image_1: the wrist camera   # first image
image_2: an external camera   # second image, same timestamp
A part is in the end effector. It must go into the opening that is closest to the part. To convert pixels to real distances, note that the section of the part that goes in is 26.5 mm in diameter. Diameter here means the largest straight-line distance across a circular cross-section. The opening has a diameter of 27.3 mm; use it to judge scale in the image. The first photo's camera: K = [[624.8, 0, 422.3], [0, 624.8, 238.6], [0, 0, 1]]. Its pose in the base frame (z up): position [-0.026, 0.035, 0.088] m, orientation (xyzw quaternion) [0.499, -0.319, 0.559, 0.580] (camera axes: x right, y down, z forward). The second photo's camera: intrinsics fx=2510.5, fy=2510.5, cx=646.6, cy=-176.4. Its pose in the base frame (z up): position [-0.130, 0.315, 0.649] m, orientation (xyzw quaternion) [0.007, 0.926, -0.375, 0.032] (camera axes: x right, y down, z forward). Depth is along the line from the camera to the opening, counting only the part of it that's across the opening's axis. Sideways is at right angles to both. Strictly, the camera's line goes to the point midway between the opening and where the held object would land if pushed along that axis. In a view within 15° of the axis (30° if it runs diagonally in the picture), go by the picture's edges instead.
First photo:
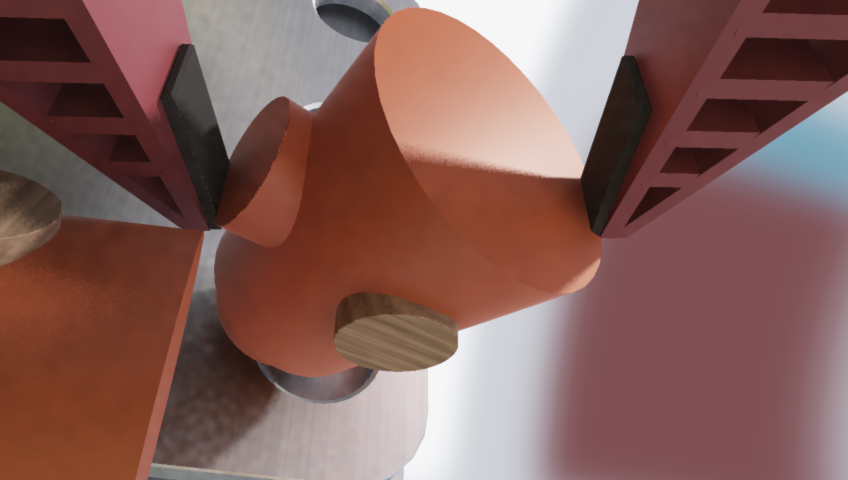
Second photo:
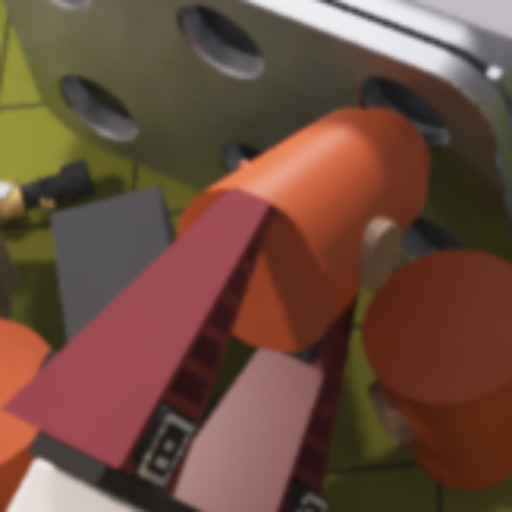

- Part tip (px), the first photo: [272, 307]
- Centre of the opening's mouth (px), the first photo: [320, 338]
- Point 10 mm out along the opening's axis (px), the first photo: [332, 316]
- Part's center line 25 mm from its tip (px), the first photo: [344, 256]
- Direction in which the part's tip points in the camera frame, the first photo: [-0.67, 0.44, 0.60]
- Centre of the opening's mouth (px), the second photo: [402, 114]
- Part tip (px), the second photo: [390, 149]
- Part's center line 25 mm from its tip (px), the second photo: [339, 194]
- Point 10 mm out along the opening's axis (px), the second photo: [382, 141]
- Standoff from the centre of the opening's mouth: 4.6 mm
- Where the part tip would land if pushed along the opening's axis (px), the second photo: [399, 136]
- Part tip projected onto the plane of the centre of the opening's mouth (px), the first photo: [268, 317]

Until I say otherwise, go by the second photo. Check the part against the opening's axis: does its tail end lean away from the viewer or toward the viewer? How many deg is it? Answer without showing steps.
Toward, 18°

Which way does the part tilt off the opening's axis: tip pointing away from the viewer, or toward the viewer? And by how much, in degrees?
Away, 18°

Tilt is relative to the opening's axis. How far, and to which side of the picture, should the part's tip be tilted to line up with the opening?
9° to the left

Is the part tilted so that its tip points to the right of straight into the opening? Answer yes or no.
yes

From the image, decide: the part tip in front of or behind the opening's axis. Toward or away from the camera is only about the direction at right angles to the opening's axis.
Behind

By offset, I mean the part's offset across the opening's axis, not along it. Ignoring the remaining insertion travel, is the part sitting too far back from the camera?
Yes.
